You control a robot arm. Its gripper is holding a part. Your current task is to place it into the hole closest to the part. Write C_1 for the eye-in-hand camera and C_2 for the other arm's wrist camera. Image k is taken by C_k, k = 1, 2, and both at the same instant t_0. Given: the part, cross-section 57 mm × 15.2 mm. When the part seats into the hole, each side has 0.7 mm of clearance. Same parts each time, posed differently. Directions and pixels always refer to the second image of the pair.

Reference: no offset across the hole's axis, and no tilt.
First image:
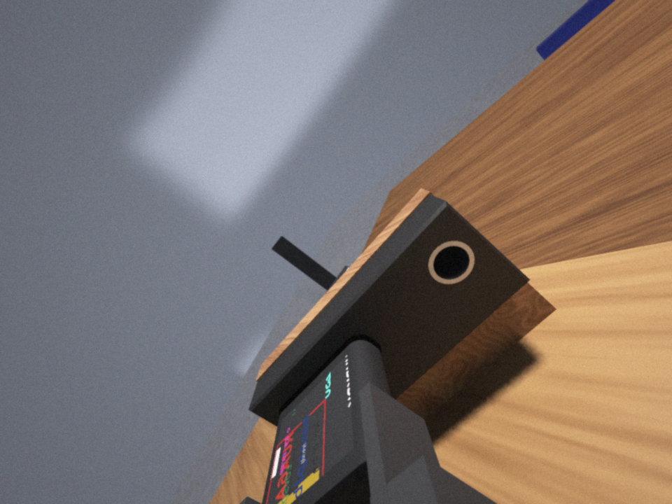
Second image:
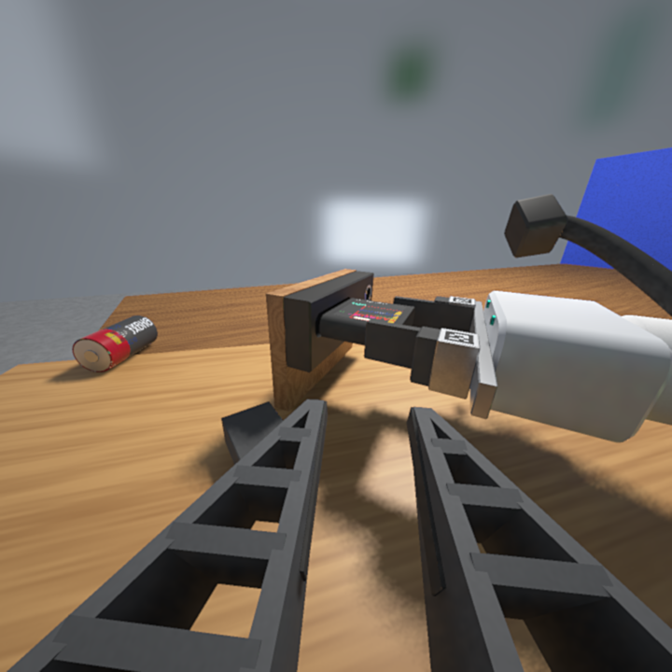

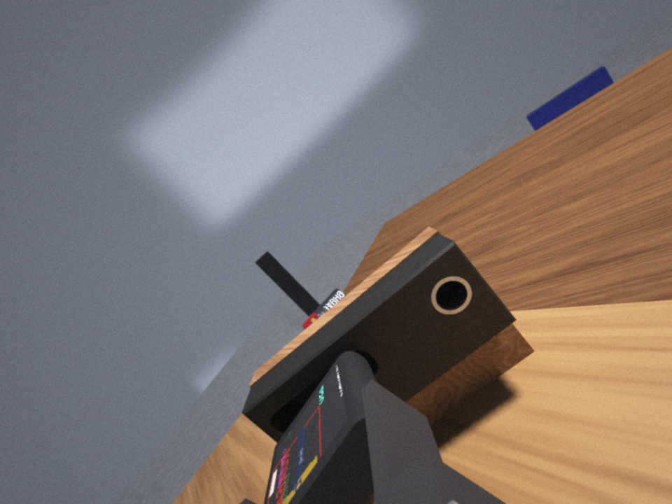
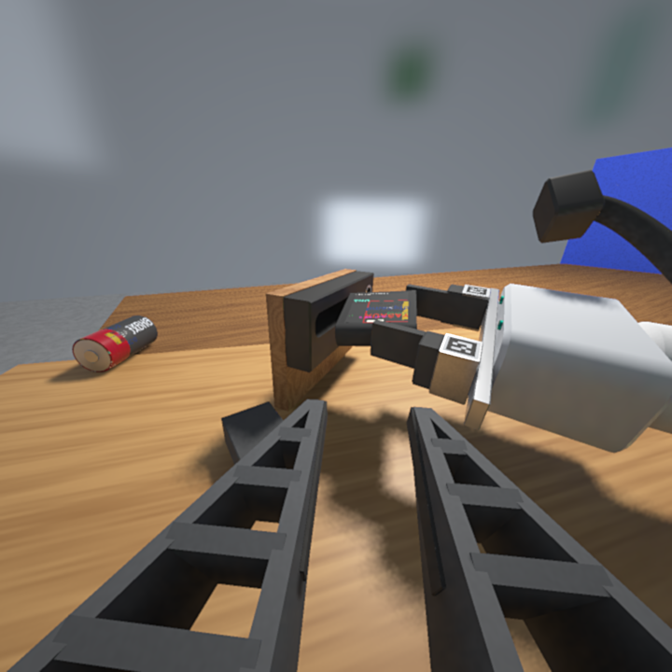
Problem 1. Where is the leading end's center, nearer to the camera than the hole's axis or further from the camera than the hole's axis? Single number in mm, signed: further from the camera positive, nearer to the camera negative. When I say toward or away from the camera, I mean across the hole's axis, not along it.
-0.6
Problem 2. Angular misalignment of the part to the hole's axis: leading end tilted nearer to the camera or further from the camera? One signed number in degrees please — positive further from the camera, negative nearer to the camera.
-7.1
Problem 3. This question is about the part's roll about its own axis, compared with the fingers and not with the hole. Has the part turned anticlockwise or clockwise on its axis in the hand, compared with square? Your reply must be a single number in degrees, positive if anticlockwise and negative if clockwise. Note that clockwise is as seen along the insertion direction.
4.4
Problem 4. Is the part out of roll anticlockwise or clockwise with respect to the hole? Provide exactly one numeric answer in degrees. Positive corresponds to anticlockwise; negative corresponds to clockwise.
12.1
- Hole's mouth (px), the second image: x=335, y=315
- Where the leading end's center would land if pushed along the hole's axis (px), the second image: x=334, y=315
